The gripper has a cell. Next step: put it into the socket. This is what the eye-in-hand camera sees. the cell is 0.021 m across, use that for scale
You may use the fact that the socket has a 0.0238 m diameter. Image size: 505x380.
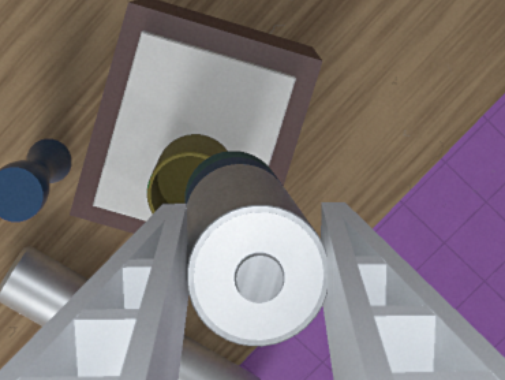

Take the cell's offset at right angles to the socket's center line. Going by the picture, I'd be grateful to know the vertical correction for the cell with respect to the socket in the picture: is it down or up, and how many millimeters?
Down, 18.6 mm

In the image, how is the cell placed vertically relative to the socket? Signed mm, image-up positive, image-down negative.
+18.6 mm

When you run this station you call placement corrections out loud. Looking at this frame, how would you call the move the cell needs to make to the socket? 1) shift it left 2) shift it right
1

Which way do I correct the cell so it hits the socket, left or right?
left

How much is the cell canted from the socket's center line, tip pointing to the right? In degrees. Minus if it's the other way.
-4

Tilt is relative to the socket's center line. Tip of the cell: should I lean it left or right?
Right.

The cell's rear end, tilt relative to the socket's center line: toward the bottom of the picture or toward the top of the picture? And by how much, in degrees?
5° up

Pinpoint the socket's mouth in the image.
x=189, y=194

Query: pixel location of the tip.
x=232, y=198

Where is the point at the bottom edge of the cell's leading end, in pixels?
x=233, y=245

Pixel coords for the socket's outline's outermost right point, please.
x=229, y=194

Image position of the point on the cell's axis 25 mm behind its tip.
x=239, y=219

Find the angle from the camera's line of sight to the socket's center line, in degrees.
14

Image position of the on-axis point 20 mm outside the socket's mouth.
x=185, y=211

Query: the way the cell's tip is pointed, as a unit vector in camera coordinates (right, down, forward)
[-0.08, -0.09, 0.99]

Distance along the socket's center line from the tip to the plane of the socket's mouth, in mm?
Can't tell exactly from nearly end-on: roughly 66 to 96 mm. A look from the side would settle it.

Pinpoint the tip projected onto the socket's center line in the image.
x=167, y=280

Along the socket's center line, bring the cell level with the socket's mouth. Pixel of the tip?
x=237, y=133
